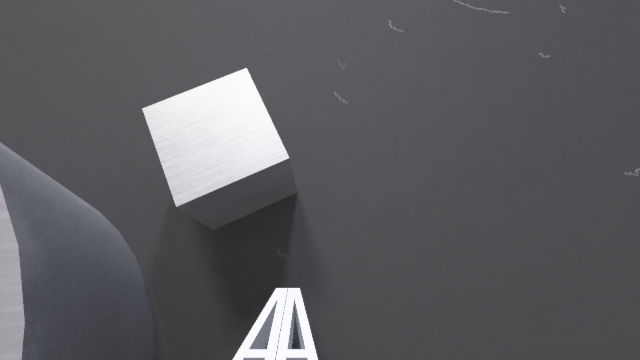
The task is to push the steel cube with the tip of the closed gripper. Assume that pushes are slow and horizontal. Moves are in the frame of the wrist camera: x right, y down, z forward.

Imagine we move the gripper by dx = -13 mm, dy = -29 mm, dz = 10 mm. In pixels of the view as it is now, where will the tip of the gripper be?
(249, 192)

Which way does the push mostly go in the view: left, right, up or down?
up

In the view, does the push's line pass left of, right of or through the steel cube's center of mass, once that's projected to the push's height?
Through it

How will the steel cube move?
It slides along with almost no turn.

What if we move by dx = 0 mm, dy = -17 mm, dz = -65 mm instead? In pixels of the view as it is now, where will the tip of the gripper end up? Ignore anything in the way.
(230, 339)
